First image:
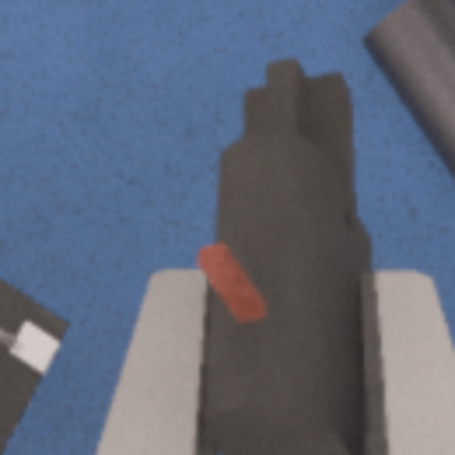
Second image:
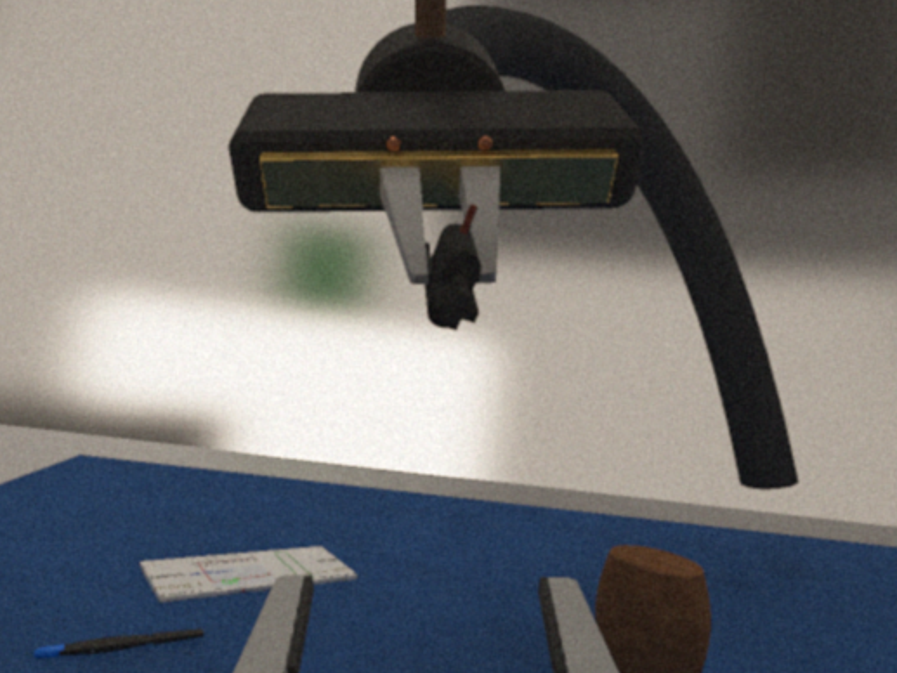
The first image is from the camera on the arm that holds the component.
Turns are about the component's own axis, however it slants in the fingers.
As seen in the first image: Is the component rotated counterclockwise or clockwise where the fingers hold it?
Counterclockwise

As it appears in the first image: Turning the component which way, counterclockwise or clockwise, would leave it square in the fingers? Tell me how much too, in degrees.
Clockwise, 19°

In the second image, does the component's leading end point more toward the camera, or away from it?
Toward
